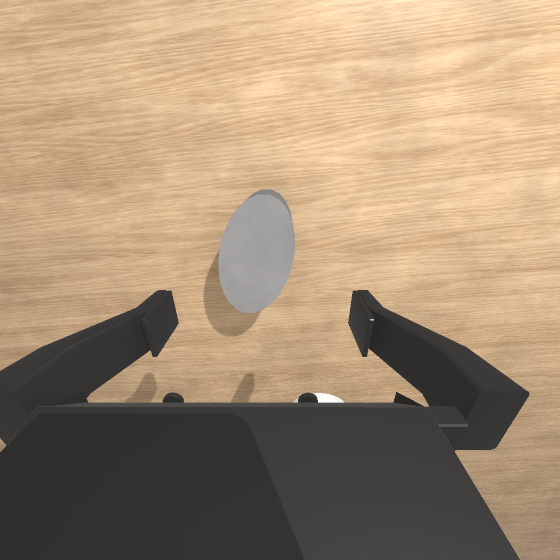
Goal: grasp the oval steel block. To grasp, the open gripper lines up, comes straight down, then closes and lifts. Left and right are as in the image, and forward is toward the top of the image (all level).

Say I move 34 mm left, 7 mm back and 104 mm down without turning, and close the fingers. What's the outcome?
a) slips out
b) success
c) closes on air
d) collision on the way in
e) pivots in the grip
d

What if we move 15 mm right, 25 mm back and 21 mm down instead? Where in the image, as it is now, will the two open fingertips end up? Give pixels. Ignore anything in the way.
[217, 322] and [360, 322]

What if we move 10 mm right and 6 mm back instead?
[196, 316] and [367, 316]

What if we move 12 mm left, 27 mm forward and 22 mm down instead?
[161, 247] and [325, 247]

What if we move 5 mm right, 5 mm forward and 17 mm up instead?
[170, 317] and [372, 317]

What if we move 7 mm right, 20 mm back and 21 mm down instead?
[204, 316] and [348, 316]

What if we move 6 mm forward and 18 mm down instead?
[185, 283] and [343, 282]

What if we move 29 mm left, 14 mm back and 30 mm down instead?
[154, 301] and [293, 301]
